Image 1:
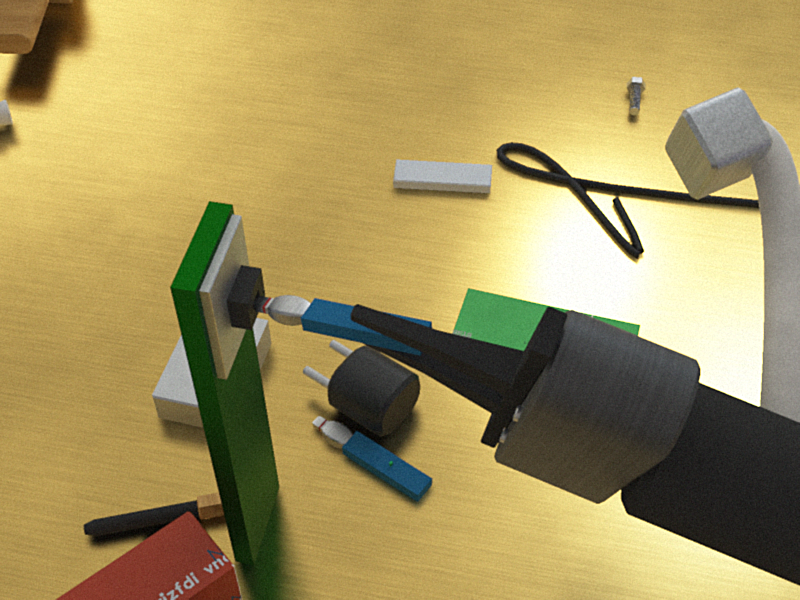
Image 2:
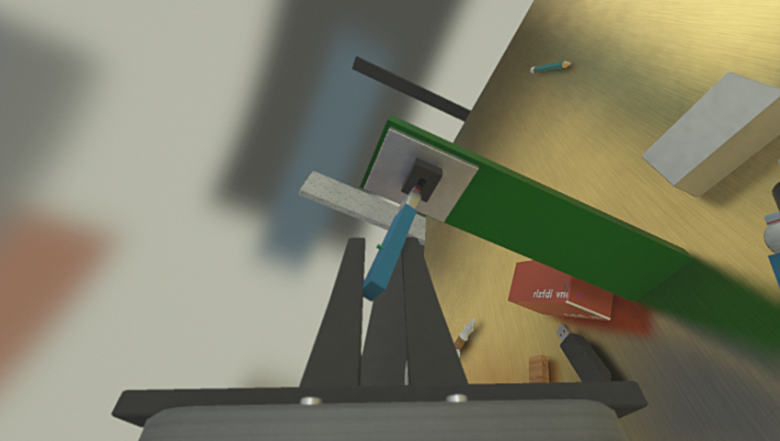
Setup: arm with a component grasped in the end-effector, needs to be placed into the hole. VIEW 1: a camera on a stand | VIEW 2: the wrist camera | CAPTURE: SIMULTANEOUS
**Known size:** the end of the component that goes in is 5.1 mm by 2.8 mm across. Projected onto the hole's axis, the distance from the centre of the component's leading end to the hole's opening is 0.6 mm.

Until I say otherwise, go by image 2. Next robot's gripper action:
Tilt the component's tail end 11° right and 6° closer to the camera, pivoting on its leading end. Roll it 8° counterclockwise, as seen from its tail end. Move the component 1.9 mm right and 2.0 mm closer to the camera. Then push it straight in.
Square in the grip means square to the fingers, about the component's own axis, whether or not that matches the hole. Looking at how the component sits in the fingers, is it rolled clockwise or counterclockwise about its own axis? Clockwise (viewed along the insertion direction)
clockwise
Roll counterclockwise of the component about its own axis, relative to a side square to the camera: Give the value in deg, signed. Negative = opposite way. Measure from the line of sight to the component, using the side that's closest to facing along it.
-13
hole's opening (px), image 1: (256, 299)
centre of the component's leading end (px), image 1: (255, 303)
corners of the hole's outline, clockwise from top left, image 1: (258, 289), (259, 296), (254, 309), (253, 302)
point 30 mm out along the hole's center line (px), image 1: (343, 313)
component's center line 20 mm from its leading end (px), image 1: (309, 314)
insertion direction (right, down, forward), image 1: [-0.98, -0.15, 0.15]
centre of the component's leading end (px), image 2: (416, 188)
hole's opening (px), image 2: (421, 184)
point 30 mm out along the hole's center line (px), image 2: (418, 221)
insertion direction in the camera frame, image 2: [0.12, -0.58, 0.81]
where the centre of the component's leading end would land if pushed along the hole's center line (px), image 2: (416, 187)
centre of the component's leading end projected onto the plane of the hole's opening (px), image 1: (254, 302)
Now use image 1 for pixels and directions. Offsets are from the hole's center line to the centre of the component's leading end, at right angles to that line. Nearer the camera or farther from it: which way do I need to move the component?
Farther from it.
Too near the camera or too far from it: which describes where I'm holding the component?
Too near the camera.
